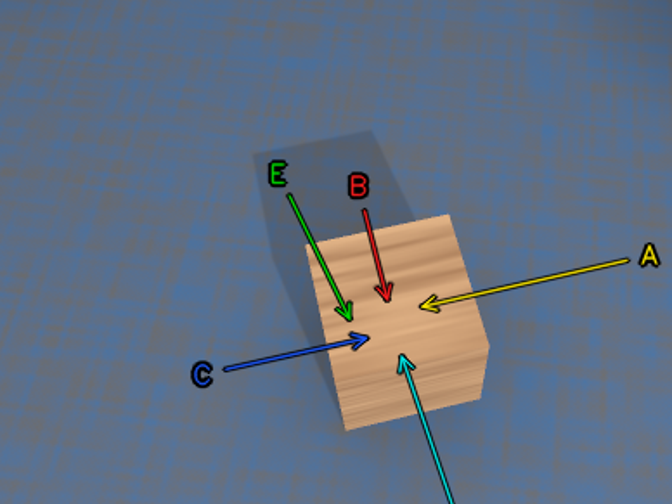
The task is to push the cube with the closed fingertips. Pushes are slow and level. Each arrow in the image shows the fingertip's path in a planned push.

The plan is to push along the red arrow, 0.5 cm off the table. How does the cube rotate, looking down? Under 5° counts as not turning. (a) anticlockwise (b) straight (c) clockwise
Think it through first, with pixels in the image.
The push goes from [364, 210] to [387, 299].
In the image, it goes mostly down.
The center of mass is at [396, 324]. Projected to the push's height, it's at [397, 344].
The push's line passes through the center of mass.
Pushing down, through the center of mass, slides it with almost no turn.
Answer: b
